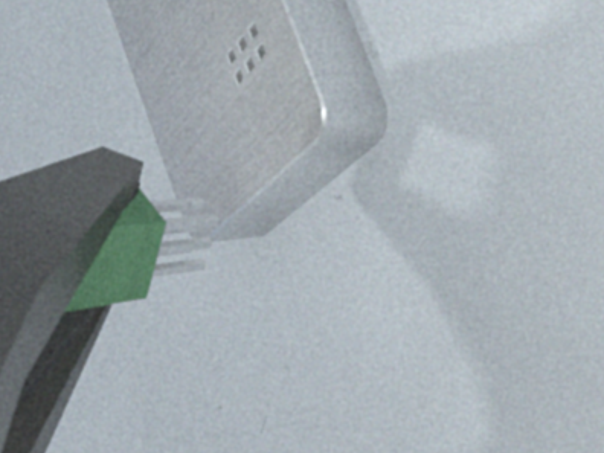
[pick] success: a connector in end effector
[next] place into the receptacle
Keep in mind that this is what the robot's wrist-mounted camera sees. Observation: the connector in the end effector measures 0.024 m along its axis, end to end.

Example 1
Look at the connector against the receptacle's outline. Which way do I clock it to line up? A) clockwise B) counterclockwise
A
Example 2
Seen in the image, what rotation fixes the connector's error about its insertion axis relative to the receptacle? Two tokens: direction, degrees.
clockwise 29
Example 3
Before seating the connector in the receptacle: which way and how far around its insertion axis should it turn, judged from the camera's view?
clockwise 29°
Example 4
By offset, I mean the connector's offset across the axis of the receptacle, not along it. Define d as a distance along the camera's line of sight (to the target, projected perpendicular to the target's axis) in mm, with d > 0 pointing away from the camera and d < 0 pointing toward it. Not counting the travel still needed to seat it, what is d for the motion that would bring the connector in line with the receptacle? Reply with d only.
15
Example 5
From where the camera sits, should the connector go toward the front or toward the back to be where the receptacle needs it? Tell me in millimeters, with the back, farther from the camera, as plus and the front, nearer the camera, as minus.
+15 mm
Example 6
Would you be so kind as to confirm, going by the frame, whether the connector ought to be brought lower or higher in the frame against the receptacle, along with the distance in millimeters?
Higher, 24 mm
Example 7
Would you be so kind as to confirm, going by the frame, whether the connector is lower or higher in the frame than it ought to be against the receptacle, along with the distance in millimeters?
Lower, 24 mm
